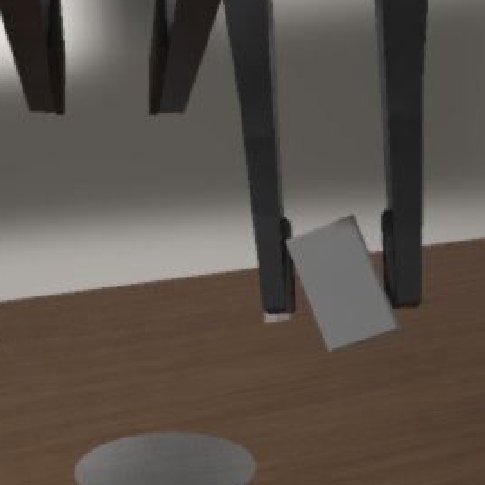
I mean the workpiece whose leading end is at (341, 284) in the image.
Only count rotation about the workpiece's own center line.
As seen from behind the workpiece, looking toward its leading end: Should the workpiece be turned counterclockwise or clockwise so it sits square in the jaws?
counterclockwise
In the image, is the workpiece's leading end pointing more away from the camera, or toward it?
toward
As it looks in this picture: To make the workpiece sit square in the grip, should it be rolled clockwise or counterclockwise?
clockwise
